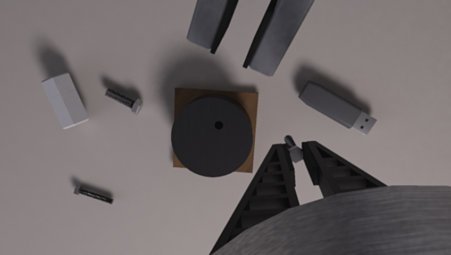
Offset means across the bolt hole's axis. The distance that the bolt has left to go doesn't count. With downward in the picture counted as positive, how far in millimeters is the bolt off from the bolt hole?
-2.7 mm
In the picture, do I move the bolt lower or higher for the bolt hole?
Move it lower in the picture.
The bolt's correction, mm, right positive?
-37.2 mm
